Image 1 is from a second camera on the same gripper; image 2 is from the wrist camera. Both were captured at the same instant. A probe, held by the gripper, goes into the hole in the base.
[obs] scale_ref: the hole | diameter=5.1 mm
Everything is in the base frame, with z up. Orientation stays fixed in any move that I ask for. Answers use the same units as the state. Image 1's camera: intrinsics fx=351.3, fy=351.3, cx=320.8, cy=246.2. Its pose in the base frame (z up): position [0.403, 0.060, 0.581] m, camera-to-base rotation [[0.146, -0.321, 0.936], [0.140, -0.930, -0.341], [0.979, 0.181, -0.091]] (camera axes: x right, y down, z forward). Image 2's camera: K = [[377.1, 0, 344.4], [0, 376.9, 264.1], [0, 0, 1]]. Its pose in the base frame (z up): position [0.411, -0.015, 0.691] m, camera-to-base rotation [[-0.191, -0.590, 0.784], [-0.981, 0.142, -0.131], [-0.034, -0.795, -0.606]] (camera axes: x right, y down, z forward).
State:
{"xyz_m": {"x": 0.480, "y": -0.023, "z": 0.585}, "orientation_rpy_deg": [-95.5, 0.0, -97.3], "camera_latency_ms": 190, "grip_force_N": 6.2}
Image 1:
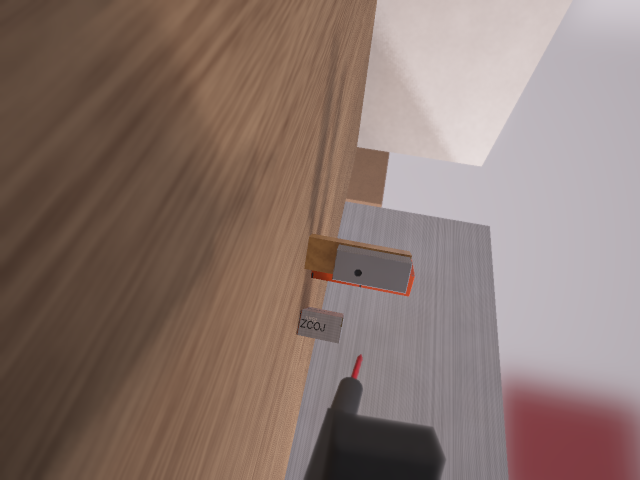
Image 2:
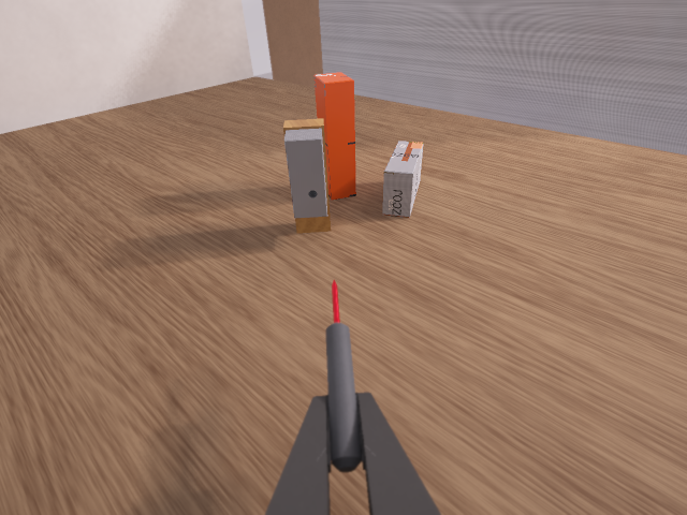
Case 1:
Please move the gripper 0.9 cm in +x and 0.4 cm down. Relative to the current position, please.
{"x": 0.009, "y": 0.000, "z": -0.004}
